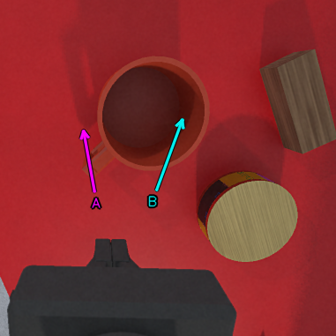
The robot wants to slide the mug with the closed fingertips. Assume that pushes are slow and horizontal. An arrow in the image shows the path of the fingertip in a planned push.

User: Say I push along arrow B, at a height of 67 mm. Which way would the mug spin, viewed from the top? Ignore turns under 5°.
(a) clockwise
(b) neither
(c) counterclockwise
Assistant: c
